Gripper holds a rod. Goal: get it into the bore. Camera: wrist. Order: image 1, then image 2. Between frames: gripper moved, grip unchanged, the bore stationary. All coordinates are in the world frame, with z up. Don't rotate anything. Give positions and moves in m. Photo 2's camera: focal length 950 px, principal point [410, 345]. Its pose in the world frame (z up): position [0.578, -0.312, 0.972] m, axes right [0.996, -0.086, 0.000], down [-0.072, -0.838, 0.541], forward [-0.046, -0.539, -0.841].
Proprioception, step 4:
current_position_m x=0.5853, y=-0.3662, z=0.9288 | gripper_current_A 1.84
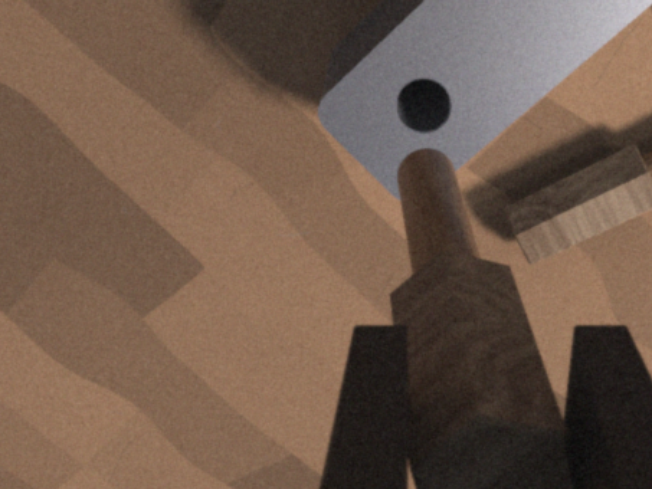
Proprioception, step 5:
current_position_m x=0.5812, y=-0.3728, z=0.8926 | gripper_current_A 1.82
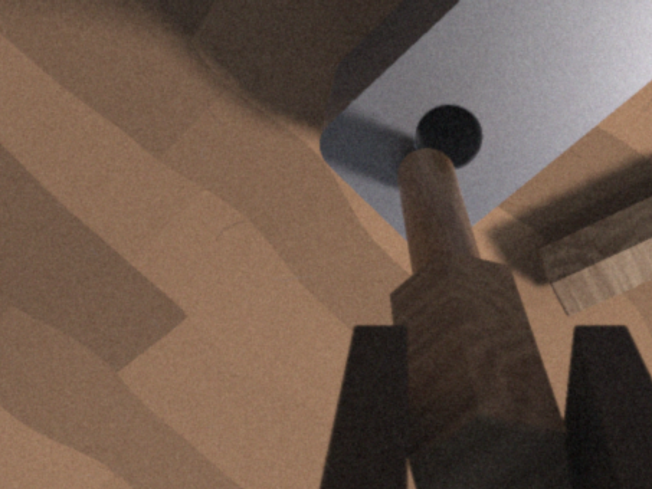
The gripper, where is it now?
x=0.5812, y=-0.3728, z=0.8926
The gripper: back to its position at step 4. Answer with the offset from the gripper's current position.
x=0.0041, y=0.0066, z=0.0362
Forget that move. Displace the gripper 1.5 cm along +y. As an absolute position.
x=0.5812, y=-0.3578, z=0.8926
